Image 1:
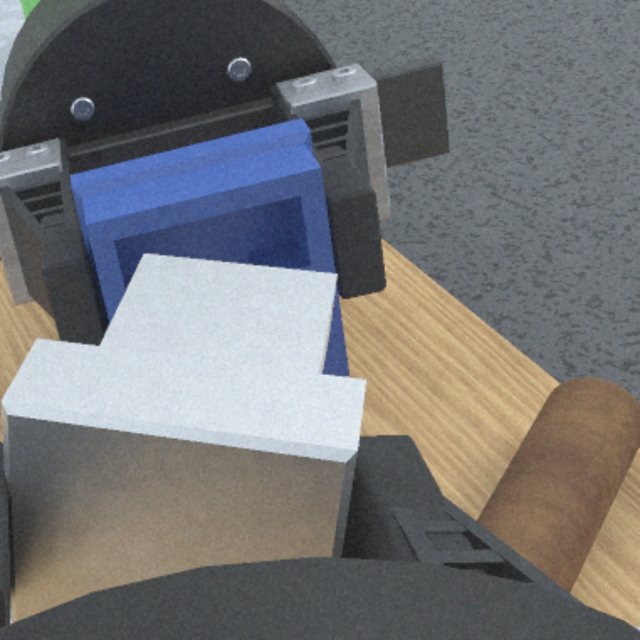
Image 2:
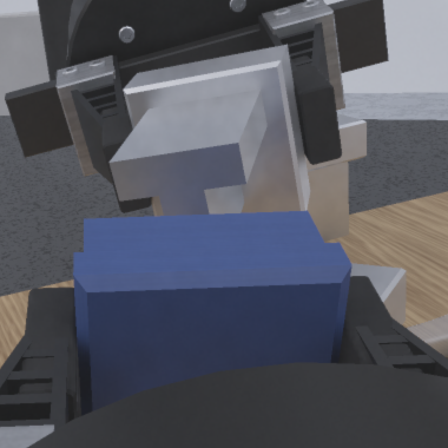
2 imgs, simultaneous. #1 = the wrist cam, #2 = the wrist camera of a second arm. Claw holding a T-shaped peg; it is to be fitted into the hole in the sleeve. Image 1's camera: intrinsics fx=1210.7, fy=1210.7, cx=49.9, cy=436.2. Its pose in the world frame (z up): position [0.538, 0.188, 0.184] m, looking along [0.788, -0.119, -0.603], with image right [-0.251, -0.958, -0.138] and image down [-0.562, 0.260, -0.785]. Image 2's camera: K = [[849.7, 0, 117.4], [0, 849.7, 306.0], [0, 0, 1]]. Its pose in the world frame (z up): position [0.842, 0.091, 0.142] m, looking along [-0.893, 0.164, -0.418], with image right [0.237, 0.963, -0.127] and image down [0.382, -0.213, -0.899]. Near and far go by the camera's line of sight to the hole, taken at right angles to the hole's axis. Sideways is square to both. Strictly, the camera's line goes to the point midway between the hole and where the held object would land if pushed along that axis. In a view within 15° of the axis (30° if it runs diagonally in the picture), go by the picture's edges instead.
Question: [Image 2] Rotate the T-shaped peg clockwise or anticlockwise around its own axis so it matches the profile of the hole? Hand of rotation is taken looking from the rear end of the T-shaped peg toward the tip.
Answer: anticlockwise
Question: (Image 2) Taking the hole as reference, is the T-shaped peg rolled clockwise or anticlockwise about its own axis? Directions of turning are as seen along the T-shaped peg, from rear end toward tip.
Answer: clockwise
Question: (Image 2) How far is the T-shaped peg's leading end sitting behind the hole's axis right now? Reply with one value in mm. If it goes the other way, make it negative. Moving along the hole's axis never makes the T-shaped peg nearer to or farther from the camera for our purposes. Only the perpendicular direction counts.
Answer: -5
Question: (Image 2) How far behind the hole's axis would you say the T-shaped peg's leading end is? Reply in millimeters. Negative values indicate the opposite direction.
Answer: -5
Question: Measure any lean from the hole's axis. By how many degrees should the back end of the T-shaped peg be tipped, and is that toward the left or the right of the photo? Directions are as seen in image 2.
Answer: 17°, toward the left.
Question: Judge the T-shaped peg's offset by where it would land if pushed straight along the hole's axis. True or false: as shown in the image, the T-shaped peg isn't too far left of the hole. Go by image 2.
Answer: True
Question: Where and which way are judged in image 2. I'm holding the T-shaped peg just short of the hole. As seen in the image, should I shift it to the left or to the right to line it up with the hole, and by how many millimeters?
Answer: To the left, 3 mm
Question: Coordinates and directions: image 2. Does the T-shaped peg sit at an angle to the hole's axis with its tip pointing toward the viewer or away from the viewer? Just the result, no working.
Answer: toward
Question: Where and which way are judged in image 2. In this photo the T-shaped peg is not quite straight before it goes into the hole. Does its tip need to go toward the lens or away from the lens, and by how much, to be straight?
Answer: Away from the lens, 4°
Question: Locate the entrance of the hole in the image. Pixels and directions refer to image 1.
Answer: [222, 302]
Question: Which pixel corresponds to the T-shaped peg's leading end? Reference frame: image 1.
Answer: [232, 347]
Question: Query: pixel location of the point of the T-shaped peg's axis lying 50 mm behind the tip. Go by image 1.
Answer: [166, 562]
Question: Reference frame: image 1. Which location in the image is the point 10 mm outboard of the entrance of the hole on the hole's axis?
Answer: [231, 328]
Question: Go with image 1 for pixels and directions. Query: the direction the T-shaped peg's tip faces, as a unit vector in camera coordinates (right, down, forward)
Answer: [0.27, -0.55, 0.79]
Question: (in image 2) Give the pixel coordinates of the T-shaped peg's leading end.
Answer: [186, 214]
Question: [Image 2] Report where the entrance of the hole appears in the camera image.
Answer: [193, 309]
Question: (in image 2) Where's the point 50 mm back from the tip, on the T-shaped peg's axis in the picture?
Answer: [224, 132]
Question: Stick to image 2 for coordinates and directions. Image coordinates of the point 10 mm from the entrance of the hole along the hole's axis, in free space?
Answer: [187, 282]
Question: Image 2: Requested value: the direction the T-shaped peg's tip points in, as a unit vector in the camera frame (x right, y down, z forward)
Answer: [-0.26, 0.51, -0.82]
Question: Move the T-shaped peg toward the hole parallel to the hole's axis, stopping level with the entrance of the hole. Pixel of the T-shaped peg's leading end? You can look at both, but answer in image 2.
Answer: [202, 281]
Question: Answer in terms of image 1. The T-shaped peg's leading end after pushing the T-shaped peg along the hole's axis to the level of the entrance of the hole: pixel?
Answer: [207, 273]
